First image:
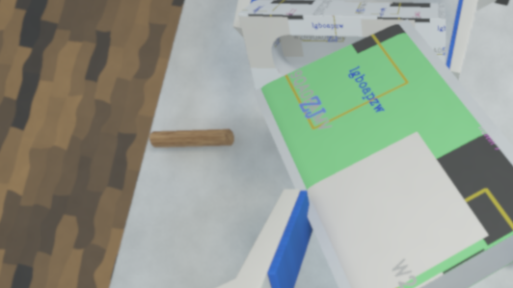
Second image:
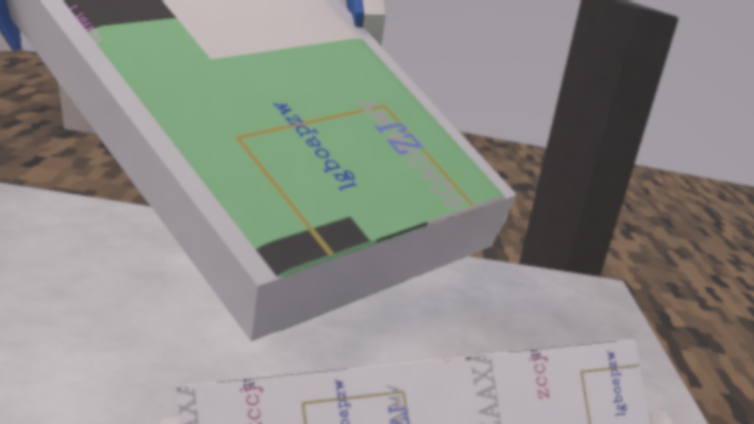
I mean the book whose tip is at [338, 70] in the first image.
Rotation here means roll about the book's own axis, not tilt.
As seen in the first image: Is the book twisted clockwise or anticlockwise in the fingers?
anticlockwise
